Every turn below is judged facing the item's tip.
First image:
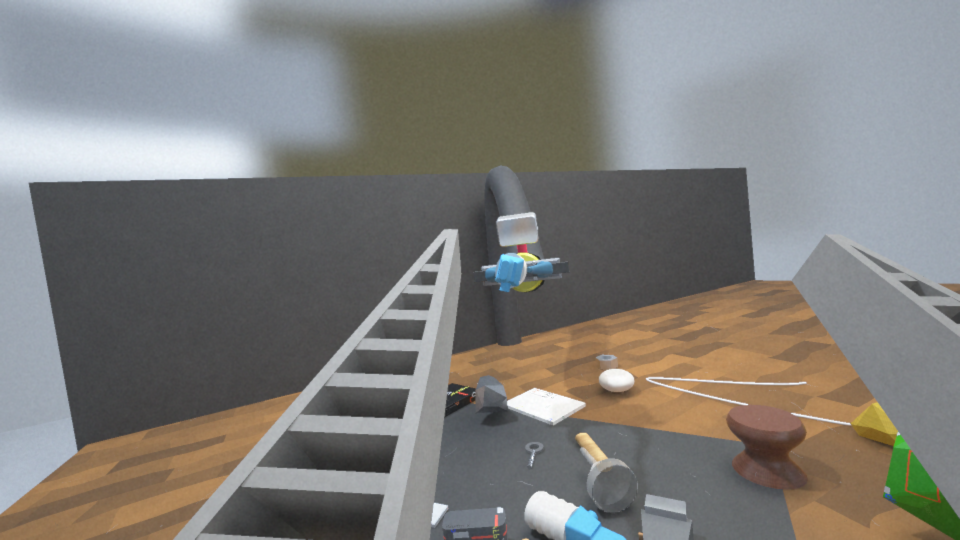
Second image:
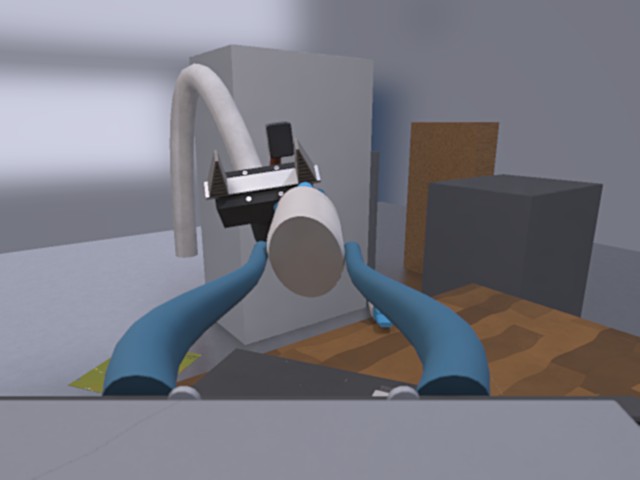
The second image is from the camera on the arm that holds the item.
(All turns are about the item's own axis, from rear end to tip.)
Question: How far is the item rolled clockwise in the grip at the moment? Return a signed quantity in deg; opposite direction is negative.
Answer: 19
